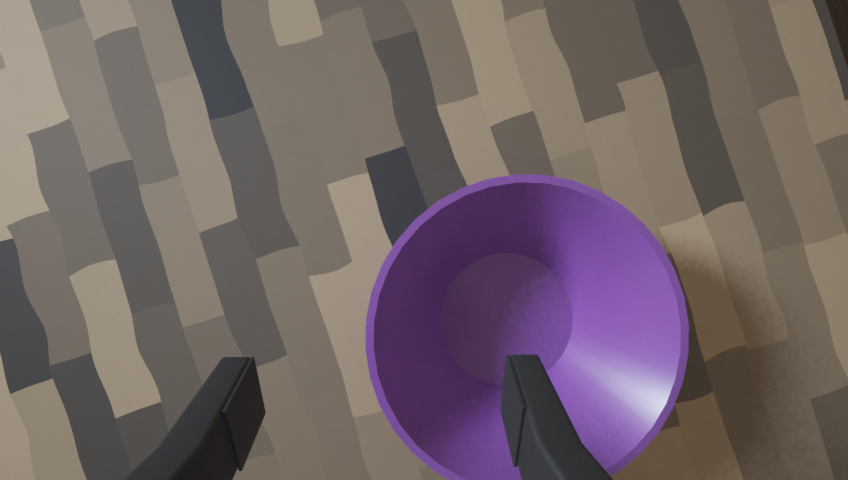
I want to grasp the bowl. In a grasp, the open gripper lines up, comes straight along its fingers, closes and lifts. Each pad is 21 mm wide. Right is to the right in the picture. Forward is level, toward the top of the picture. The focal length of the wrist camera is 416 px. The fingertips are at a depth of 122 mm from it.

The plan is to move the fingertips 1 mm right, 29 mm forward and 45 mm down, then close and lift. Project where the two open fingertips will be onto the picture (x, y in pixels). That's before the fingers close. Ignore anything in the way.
(303, 274) and (480, 273)

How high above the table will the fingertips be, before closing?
52 mm

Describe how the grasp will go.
The fingers miss it, and close on air.

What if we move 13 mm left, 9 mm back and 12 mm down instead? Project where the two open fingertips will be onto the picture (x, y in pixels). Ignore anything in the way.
(232, 402) and (454, 400)

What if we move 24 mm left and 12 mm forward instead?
(177, 344) and (421, 342)
